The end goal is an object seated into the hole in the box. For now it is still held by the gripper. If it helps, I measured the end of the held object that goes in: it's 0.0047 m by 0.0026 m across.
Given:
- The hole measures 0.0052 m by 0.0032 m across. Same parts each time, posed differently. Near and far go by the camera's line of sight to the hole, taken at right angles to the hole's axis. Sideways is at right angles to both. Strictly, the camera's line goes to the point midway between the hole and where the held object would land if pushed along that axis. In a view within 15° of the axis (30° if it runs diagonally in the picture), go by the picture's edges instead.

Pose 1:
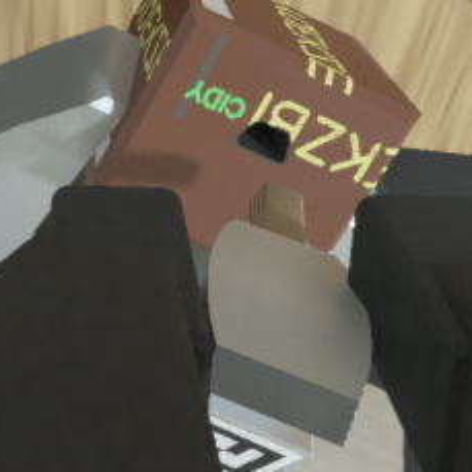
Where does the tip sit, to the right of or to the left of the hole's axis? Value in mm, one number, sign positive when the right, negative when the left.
-1.0
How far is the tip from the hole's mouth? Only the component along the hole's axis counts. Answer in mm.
9.5 mm

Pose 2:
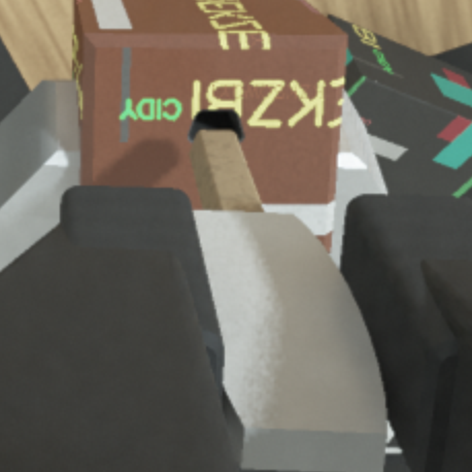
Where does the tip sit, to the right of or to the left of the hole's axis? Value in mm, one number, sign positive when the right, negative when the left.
-0.8
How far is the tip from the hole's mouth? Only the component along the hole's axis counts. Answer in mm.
6.8 mm

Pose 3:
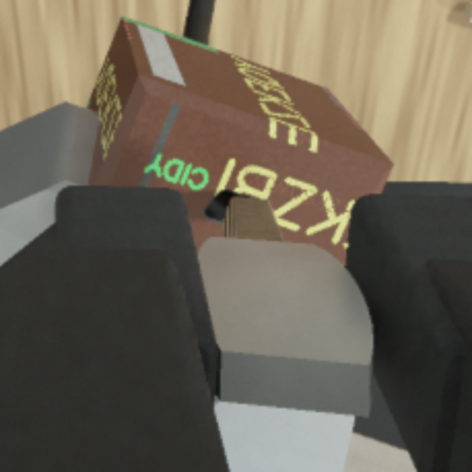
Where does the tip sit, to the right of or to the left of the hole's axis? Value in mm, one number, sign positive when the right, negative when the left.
1.2
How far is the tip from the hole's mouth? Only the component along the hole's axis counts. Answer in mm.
3.4 mm

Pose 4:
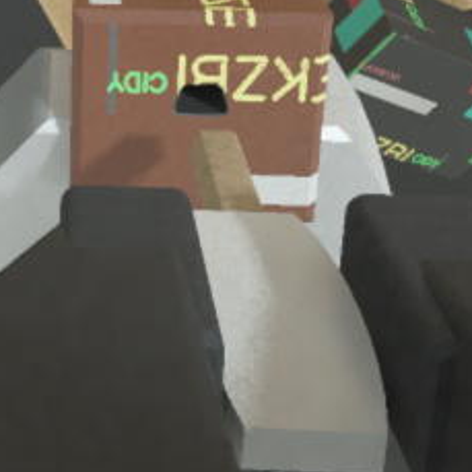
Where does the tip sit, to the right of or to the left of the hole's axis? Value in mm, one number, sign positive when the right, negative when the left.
0.0
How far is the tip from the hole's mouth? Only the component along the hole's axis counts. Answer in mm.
9.7 mm

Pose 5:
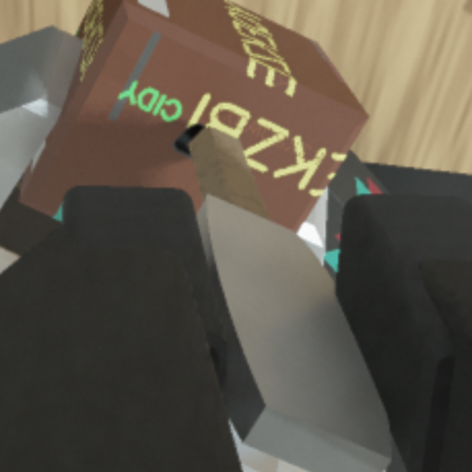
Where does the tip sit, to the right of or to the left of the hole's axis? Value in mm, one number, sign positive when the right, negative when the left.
1.1
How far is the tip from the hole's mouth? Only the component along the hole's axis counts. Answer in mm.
3.2 mm
